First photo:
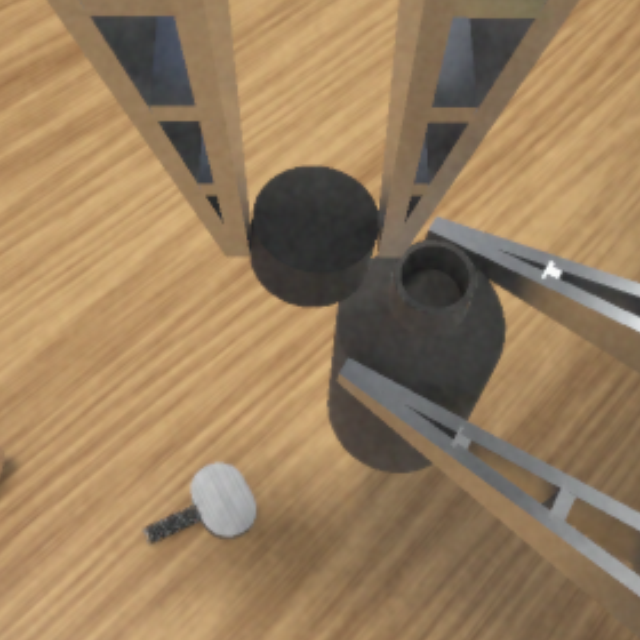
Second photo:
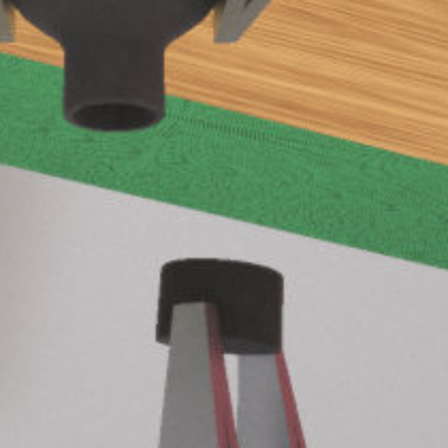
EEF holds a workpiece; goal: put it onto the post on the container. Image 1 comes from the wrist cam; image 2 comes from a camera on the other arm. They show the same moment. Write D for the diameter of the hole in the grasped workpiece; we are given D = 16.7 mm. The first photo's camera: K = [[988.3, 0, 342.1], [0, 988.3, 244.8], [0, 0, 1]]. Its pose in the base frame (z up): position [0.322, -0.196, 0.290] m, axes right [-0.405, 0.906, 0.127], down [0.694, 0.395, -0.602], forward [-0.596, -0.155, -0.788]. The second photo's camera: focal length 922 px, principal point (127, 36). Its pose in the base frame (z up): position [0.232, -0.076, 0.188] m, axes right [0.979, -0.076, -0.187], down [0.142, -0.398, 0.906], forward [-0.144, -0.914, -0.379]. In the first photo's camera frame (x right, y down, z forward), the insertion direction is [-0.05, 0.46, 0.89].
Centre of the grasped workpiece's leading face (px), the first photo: (309, 255)
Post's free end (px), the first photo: (435, 276)
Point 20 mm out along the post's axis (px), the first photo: (451, 223)
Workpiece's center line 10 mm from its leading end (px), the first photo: (315, 221)
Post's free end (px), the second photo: (114, 117)
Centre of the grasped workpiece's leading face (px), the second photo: (221, 271)
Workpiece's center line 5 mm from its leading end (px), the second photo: (220, 304)
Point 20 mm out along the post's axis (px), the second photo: (113, 252)
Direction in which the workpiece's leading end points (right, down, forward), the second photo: [0.10, -0.90, 0.42]
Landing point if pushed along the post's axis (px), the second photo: (216, 149)
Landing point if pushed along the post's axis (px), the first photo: (307, 305)

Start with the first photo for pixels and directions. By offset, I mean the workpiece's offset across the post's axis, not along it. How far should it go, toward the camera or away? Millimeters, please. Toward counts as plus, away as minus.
-10 mm

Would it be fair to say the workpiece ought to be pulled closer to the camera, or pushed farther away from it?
pushed

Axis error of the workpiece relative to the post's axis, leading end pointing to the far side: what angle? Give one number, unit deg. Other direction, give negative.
-5

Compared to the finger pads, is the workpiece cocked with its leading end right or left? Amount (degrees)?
6 deg left

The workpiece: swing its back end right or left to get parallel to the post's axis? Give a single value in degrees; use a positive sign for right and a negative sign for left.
-4

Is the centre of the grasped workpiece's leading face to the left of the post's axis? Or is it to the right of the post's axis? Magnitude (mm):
22 mm left

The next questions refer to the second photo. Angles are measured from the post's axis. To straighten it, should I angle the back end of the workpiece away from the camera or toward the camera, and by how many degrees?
Away from the camera, 2 degrees

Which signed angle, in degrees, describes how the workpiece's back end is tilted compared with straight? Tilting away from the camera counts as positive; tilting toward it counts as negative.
-2°
